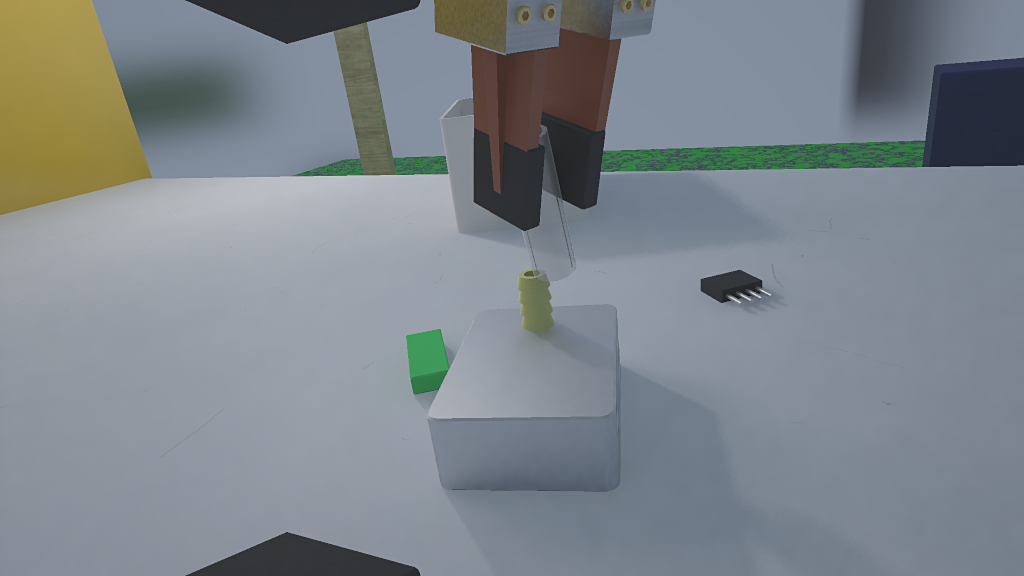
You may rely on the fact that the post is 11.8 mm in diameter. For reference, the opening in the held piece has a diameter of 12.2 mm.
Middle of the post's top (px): x=532, y=273
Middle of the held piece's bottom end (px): x=554, y=269
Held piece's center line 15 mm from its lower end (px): x=545, y=231
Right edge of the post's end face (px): x=545, y=272
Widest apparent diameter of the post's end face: 26 px
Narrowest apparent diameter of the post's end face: 9 px
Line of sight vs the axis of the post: 70 deg
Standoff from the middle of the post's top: 0.002 m
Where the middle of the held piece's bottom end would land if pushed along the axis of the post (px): x=555, y=274
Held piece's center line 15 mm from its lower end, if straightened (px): x=550, y=227
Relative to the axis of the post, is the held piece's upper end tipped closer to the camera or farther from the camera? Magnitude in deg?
12 deg closer
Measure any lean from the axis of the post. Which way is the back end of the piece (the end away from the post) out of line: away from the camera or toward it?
Toward it
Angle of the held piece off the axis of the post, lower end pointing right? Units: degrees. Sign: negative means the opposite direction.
7
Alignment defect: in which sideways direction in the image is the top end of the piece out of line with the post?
Left
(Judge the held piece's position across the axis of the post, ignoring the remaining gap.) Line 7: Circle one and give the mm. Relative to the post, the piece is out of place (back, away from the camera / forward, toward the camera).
Forward, toward the camera, 3 mm
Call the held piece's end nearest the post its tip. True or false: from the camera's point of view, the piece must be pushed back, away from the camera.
True
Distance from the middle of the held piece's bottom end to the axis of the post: 0.009 m
